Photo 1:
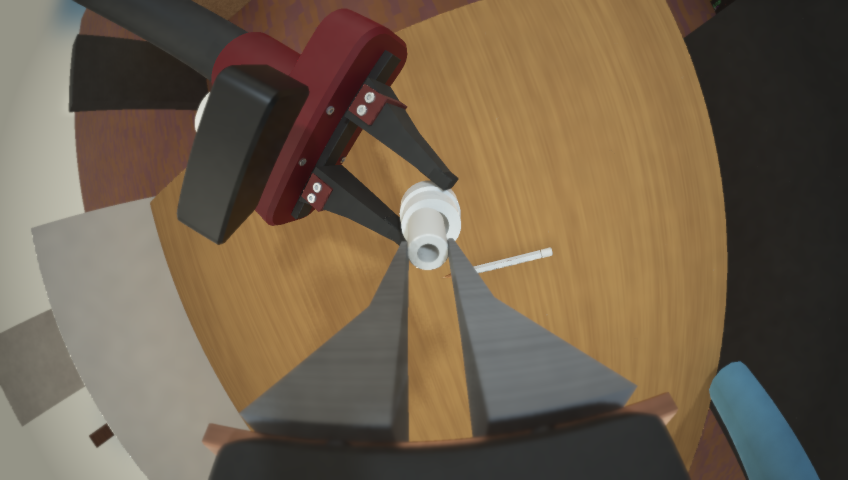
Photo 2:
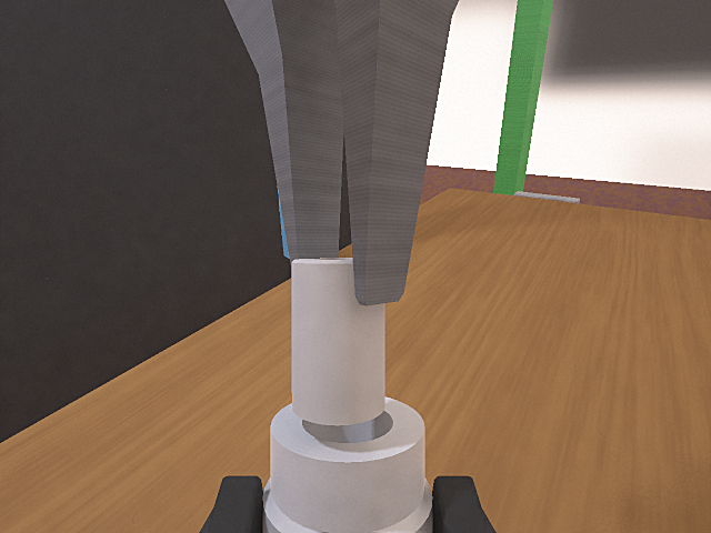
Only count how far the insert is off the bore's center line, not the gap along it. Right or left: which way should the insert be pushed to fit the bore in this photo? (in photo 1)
It should be pushed to the right.
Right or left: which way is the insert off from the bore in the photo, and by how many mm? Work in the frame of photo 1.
Left, 3 mm
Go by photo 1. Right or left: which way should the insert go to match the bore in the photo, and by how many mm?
Right, 3 mm
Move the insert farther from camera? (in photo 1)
Yes
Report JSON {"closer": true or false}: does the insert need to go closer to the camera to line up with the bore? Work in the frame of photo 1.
{"closer": false}
